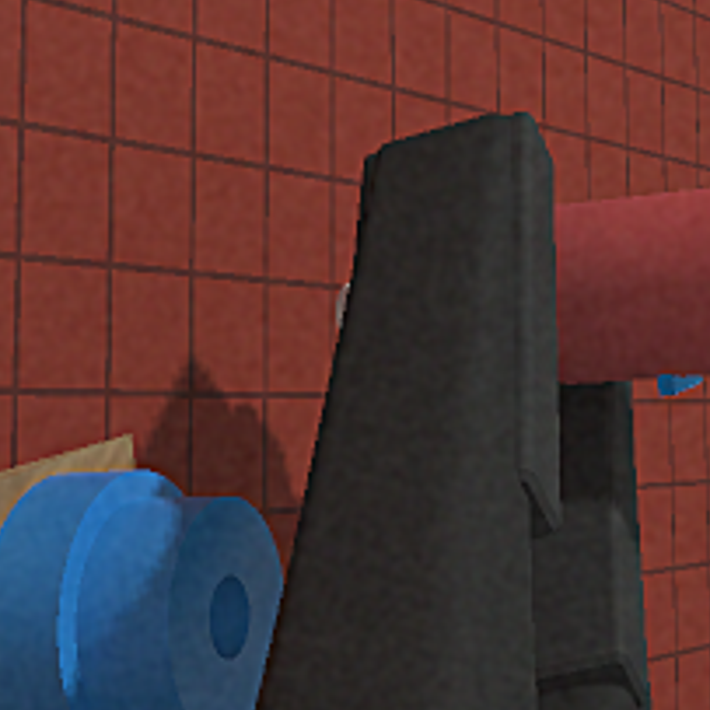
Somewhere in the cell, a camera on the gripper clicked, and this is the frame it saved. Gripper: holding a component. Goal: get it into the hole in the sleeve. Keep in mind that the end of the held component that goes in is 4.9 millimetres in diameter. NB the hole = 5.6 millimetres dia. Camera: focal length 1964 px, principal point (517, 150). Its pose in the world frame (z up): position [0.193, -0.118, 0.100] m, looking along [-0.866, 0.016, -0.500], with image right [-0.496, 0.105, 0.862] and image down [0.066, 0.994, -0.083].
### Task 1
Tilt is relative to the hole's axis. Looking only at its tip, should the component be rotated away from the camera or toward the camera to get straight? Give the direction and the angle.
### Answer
Toward the camera, 8°

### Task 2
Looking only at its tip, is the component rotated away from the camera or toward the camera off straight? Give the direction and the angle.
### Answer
Away from the camera, 8°

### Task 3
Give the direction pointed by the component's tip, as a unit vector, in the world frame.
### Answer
[0.03, 0.03, -1.00]

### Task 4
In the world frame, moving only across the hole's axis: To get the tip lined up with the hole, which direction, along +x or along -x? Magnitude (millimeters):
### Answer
23 mm +x

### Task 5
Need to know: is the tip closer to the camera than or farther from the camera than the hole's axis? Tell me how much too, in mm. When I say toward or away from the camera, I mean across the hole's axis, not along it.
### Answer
20 mm farther

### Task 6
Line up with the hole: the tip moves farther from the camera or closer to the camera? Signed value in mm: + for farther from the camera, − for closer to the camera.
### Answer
-20

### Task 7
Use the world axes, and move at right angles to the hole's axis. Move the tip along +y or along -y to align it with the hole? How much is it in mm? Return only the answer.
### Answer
18 mm +y

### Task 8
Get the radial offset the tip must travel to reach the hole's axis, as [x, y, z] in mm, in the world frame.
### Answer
[22.9, 17.8, 4.0]

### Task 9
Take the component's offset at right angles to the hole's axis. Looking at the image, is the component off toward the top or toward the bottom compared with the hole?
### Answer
It's off toward the top of the image.

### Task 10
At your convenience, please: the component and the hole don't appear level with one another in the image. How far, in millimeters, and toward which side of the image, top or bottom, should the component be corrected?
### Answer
Toward the bottom, 22 mm

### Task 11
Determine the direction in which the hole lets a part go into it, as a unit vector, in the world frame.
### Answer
[0.17, 0.00, -0.99]

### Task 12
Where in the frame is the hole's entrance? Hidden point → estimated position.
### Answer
(229, 617)

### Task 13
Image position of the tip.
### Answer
(352, 313)

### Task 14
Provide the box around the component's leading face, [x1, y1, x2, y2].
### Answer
[334, 281, 369, 344]

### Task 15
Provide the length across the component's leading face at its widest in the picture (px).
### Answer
63

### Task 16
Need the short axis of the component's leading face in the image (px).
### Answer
34

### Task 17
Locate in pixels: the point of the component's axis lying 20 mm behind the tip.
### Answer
(577, 293)

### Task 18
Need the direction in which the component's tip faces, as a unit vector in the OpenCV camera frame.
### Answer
[-0.88, 0.11, 0.47]

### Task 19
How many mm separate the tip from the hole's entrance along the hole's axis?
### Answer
1 mm

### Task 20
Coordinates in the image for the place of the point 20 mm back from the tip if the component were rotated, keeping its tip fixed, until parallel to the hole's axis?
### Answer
(592, 295)

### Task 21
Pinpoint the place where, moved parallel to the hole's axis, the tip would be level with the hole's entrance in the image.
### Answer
(346, 313)

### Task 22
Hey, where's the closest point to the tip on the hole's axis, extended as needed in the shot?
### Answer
(236, 617)
